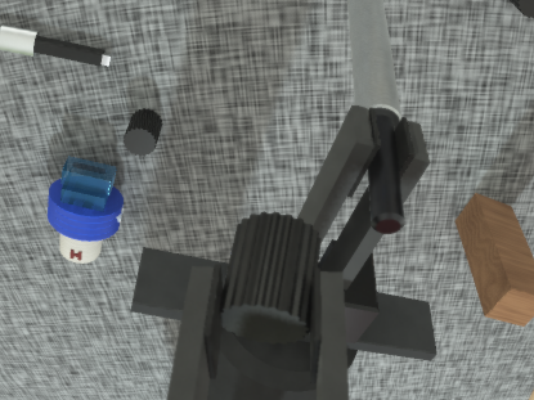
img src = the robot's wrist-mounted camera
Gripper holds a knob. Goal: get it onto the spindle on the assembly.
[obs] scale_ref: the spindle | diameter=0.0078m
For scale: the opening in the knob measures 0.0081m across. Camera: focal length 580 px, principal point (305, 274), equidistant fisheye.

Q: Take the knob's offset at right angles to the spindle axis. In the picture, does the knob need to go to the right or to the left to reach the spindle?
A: It needs to go to the right.

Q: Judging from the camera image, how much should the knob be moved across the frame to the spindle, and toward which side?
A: 25.2 mm toward the right

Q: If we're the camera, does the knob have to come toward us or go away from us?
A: toward us

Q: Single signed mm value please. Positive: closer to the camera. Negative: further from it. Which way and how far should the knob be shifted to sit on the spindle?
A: 1.5

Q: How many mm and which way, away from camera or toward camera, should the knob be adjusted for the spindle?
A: 1.5 mm toward the camera.

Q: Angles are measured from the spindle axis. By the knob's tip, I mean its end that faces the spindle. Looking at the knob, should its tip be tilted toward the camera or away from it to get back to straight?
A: away

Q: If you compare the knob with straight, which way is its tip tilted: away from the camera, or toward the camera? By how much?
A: Toward the camera, 3 degrees

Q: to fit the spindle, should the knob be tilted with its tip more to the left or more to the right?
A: left

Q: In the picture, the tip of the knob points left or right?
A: right

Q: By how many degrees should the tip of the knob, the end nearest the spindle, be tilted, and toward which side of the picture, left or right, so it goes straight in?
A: 6° to the left
